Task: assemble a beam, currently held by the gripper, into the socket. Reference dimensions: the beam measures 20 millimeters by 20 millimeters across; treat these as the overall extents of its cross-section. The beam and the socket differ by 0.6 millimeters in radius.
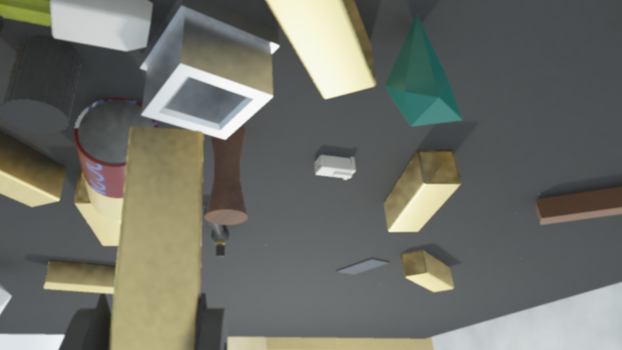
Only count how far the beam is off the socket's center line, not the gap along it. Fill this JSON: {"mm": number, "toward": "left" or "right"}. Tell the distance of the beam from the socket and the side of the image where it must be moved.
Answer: {"mm": 11, "toward": "right"}
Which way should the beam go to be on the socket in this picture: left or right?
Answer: right
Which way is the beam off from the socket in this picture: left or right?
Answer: left
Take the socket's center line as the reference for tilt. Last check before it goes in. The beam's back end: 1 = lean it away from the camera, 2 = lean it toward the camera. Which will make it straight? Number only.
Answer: 2
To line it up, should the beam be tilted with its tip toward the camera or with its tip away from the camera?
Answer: Tilt it 2° with its tip away from the camera.
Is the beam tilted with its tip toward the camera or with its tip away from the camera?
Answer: It's tilted 2° with its tip toward the camera.
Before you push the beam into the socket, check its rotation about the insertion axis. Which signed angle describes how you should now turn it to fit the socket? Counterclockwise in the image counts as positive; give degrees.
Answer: -21°
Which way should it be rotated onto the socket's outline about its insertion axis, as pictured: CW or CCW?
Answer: CW
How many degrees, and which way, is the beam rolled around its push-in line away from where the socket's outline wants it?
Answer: 21° counterclockwise.
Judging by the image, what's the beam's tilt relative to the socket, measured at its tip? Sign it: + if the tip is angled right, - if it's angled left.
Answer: -2°
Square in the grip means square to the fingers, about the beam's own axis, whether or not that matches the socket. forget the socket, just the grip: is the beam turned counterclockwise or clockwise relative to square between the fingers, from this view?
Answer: clockwise
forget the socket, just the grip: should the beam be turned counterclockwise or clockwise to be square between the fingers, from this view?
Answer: counterclockwise
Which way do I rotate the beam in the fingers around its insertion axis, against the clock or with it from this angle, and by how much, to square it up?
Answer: Against the clock, 12°
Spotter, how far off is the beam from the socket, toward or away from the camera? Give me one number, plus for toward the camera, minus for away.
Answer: +13 mm
